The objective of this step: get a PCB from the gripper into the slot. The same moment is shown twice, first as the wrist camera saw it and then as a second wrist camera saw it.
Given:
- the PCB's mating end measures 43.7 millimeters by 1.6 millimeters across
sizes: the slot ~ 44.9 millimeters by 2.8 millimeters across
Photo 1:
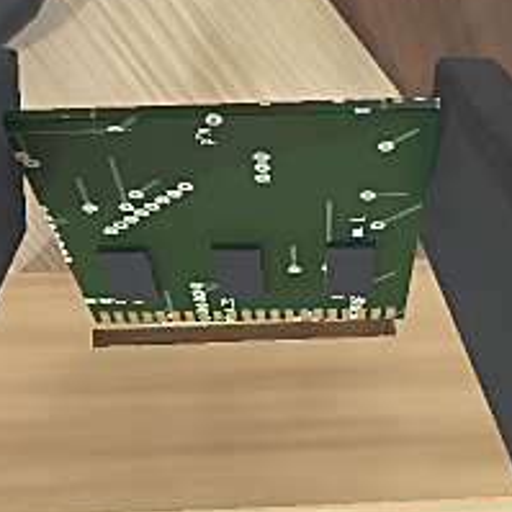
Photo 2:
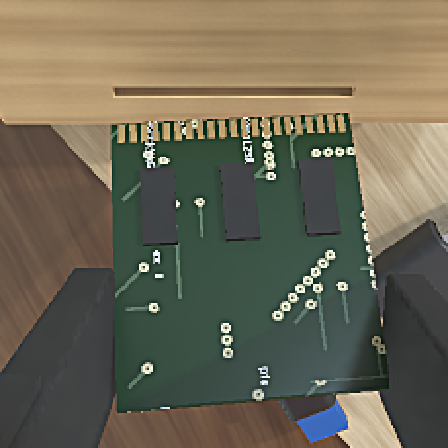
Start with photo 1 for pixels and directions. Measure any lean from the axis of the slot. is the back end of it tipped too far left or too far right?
left
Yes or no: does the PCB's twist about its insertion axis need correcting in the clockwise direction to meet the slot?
No
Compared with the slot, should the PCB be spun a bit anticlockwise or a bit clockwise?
anticlockwise
